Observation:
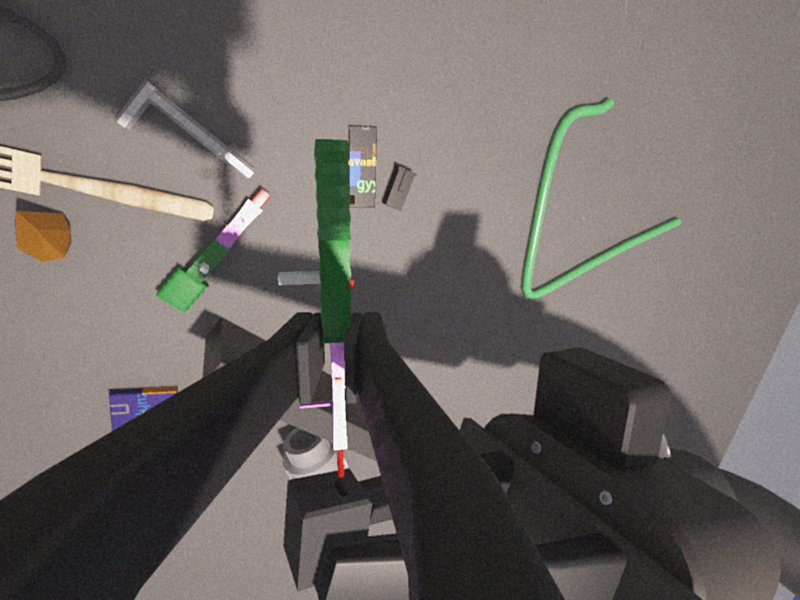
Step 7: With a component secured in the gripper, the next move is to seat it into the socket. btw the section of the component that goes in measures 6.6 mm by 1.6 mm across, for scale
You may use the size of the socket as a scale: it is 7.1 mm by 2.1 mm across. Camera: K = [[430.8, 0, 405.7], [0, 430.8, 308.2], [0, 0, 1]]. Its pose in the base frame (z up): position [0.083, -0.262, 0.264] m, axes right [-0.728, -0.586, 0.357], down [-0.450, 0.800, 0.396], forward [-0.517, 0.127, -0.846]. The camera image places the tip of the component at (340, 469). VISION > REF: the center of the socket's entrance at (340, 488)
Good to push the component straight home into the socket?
No. Swing the component's rear end 6° right and 2° to the far side, pivoting on its tip. Twist it 16° counterclockwise, as seen from its rear end. Move the component 1.8 mm to the near side. Then guide it straight in.
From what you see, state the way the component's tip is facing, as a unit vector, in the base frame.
[-0.56, 0.81, 0.14]
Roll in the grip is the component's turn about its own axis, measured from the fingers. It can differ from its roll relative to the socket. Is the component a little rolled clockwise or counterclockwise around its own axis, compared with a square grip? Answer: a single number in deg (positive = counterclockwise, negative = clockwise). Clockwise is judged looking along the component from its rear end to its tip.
+10
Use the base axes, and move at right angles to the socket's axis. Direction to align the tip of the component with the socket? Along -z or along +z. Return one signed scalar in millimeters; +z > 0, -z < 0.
+1.8
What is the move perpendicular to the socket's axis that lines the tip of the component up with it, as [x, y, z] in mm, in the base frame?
[0.2, -0.2, 1.8]
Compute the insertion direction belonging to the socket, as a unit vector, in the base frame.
[-0.46, 0.87, 0.15]
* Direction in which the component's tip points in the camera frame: [-0.01, 0.96, 0.27]
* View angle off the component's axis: 54°
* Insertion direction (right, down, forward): [-0.12, 0.97, 0.22]
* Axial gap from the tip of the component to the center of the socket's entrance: 4.4 mm
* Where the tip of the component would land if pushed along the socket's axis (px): (339, 483)
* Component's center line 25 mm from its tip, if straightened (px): (348, 385)
